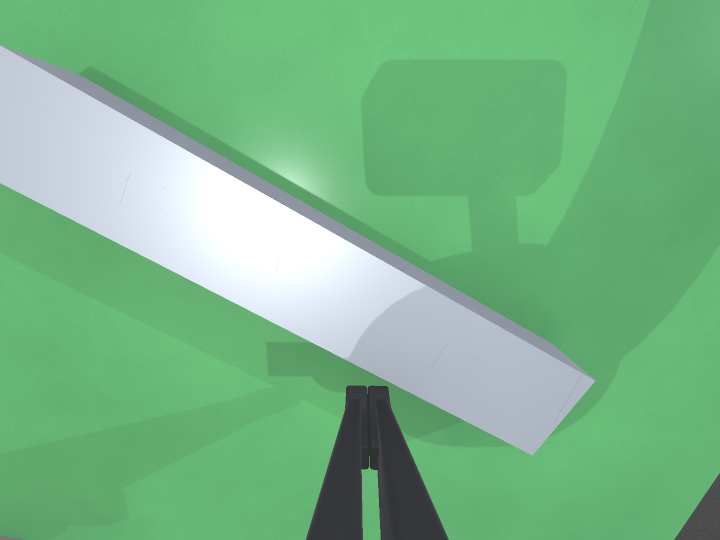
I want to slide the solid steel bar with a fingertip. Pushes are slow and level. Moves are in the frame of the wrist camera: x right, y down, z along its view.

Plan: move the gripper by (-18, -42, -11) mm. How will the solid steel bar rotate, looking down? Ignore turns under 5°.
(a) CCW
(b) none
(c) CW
a

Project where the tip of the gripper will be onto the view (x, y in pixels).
(310, 271)
